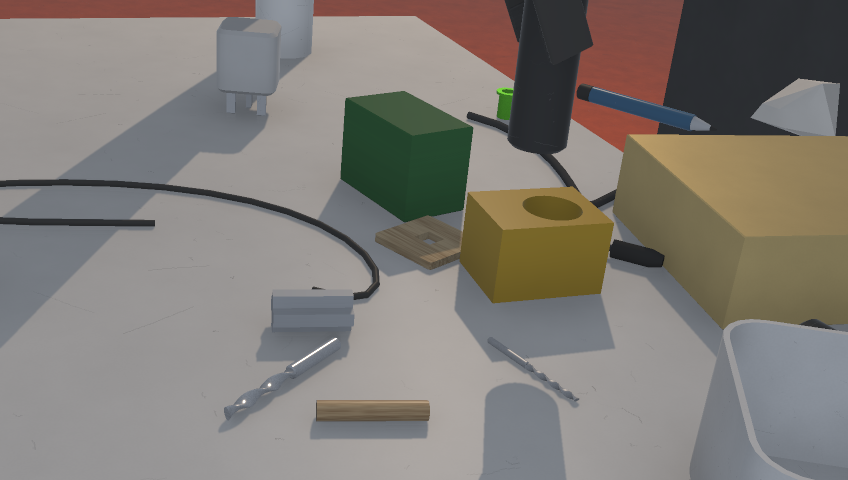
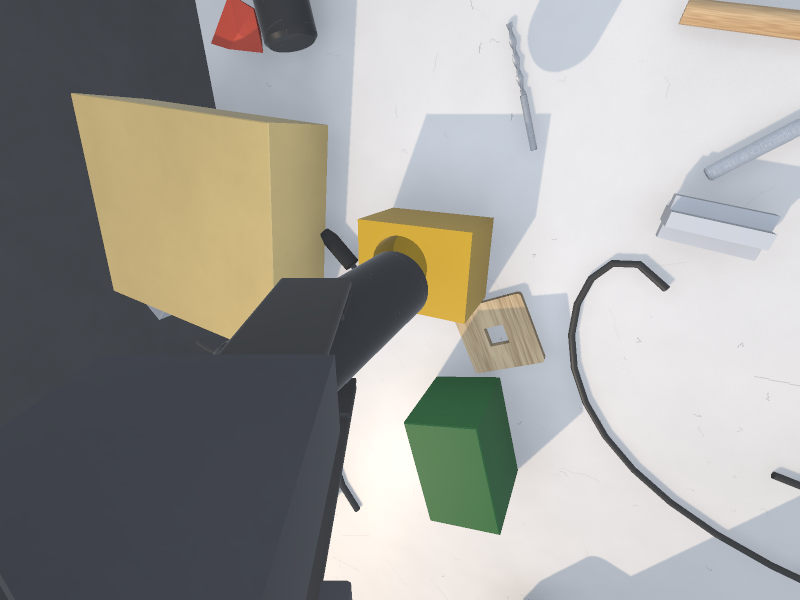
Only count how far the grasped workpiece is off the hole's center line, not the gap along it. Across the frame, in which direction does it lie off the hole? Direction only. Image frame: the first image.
left
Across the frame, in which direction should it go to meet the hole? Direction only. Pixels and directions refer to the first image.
right
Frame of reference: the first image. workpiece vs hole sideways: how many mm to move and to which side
13.0 mm, right
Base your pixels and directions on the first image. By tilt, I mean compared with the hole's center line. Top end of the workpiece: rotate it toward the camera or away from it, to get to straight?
Toward
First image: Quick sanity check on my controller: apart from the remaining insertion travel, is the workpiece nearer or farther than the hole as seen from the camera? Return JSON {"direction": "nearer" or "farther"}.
{"direction": "nearer"}
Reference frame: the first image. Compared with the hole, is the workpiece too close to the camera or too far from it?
Too close
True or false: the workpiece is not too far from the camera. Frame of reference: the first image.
True
